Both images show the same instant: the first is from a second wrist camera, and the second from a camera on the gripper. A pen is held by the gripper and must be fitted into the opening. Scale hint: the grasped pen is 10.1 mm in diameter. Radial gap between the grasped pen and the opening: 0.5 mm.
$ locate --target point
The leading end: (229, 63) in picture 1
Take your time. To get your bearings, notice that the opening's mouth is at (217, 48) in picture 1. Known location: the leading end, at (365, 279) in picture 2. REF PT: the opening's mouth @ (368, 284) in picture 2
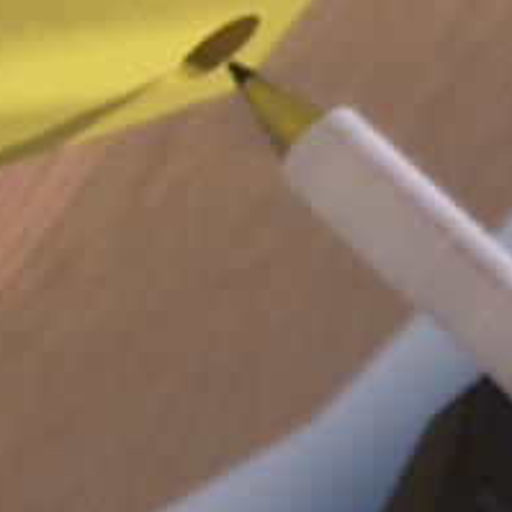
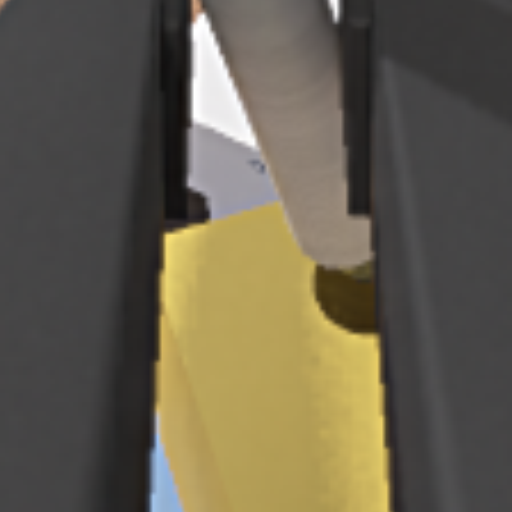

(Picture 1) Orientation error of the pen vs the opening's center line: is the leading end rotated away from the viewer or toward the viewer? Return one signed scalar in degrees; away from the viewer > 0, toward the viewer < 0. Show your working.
If it were straight, the pen would be seen about 73° from end-on
It's seen about 64° from end-on
Its back end leans 73 - 64 = 9° toward the viewer, so its leading end points away from the viewer
Answer: +9
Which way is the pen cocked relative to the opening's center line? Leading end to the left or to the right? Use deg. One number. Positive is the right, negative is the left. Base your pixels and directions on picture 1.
-8
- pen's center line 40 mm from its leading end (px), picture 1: (493, 310)
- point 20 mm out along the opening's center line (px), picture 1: (330, 191)
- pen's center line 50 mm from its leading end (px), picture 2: (274, 25)
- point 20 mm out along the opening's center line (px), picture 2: (373, 174)
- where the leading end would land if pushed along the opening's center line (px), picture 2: (365, 292)
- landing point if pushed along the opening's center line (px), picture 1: (216, 46)
